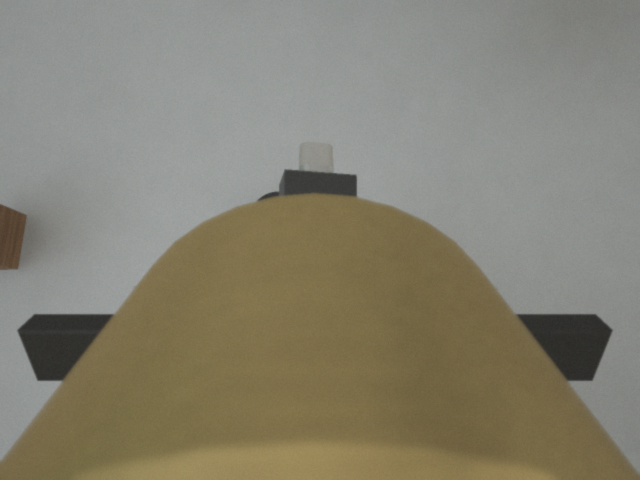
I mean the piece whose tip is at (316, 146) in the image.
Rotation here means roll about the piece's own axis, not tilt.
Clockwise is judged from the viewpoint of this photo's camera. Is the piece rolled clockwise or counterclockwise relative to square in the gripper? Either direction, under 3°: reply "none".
clockwise

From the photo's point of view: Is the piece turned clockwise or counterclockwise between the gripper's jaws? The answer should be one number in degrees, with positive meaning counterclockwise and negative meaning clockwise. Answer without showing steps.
-12

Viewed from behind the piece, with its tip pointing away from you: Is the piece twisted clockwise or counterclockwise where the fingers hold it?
clockwise
